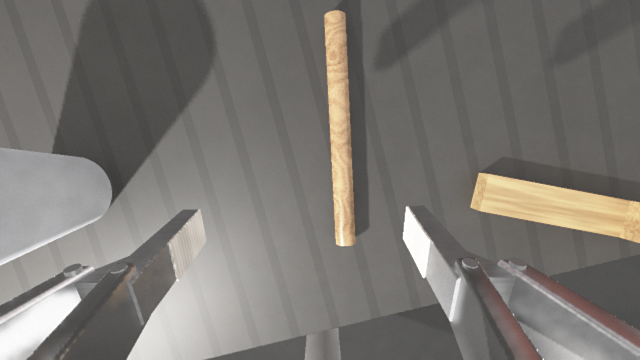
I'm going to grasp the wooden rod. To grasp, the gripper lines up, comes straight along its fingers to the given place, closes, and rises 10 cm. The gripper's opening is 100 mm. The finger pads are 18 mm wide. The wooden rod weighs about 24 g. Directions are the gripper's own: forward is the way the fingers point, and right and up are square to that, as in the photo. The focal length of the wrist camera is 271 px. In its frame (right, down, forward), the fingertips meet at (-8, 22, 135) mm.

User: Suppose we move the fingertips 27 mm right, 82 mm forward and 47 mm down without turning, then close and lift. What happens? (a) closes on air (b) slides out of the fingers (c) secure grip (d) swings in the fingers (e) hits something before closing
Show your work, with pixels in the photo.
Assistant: Open fingertips: (284, 224) and (404, 222)
Their height above the table: 10 mm
Way in: clear.
The fingers overlap it by 9 mm from their tips.
Width at the pads: 16 mm
Once gripped, the pads press on it head-on.
Weight: about 24 g
Center of mass: (340, 134)
The pads can hold that.
Answer: c

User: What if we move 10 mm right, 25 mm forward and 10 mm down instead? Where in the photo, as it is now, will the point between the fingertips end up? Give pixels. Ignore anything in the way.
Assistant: (324, 217)

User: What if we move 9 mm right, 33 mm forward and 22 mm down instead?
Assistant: (321, 228)

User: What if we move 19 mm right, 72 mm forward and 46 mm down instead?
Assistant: (335, 227)

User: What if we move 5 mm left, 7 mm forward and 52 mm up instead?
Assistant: (289, 116)
